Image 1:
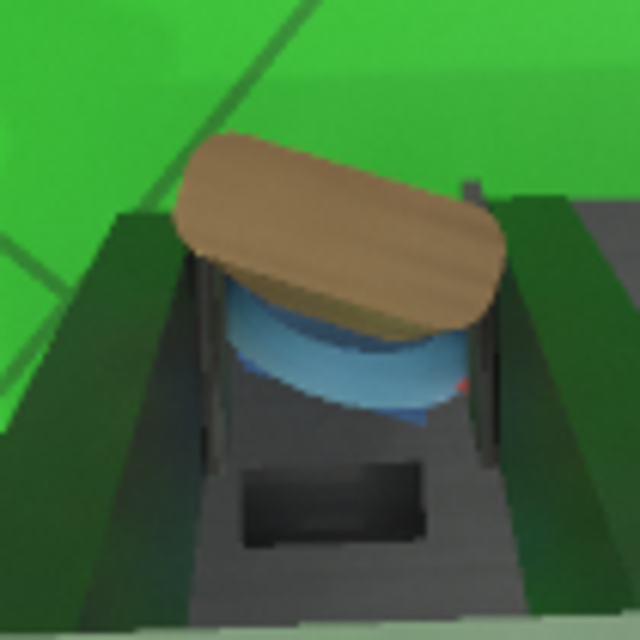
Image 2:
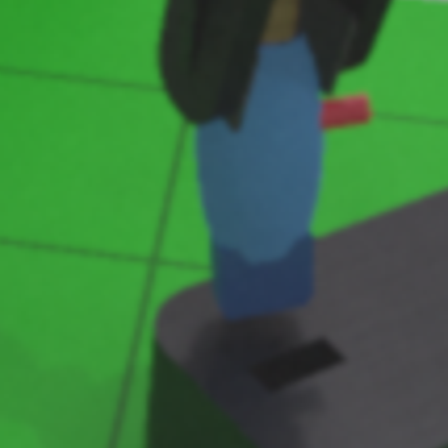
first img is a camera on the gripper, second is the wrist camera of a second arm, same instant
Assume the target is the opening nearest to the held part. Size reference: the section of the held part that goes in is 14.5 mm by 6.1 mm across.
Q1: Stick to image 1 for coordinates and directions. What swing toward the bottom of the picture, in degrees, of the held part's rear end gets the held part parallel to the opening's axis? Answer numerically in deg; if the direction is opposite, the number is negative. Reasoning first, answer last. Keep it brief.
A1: Tip at (345,362)
50 mm back along its center line: (342,285)
If it were straight, that would be at (372,401)
The difference has a component of 116.0 px toward the top of the picture
At about 16.83 px/mm, that's 116.0 / 16.83 = 6.9 mm
Its rear end leans asin(6.9 / 50) = 8° that way, so its tip points toward the bottom of the picture
Answer: 8

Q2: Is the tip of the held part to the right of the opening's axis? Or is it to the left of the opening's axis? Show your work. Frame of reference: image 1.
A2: Tip at (345,362), opening at (332,504)
Gap along the axis ≈ 3.0 mm
Pushed straight in, it lands at (344,361)
Its miss has a component of 11.5 px right
Scale that way ≈ 12.41 px/mm
Offset = 11.5 / 12.41 = 0.9 mm
Answer: right

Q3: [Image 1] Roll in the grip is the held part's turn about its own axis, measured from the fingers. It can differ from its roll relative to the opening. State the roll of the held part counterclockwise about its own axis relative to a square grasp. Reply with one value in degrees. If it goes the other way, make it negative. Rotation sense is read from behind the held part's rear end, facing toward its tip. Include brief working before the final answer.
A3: Across its tip, its midline runs from (270,339) to (421,386)
Square in the fingers, that would run from (266,365) to (424,359)
So it's rolled about 20° clockwise
Answer: -20

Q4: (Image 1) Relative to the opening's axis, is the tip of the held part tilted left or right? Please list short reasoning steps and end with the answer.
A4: Tip at (345,362)
50 mm back along its center line: (342,285)
If it were straight, that would be at (372,401)
The difference has a component of 30.5 px left
At about 16.83 px/mm, that's 30.5 / 16.83 = 1.8 mm
Its rear end leans asin(1.8 / 50) = 2° that way, so its tip points right
Answer: right

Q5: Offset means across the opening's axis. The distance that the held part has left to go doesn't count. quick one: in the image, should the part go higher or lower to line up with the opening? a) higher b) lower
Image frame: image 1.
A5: b

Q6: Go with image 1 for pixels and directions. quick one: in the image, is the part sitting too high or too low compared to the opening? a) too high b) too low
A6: a

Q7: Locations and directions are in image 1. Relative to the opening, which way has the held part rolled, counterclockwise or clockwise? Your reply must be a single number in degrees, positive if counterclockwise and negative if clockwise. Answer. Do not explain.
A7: -20

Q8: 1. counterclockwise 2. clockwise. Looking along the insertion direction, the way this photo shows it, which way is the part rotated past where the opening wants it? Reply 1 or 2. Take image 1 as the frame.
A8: 2
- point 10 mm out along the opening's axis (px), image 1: (336,518)
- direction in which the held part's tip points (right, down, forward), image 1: [0.01, 0.07, 1.00]
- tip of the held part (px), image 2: (262,304)
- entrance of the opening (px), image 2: (297,364)
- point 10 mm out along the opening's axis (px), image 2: (304,315)
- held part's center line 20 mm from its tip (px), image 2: (260,195)
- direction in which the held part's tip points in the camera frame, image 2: [0.07, 0.81, 0.59]
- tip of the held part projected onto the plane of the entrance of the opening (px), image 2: (260,318)

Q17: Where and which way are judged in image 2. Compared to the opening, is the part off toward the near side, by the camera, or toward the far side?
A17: Toward the far side, 9.6 mm.
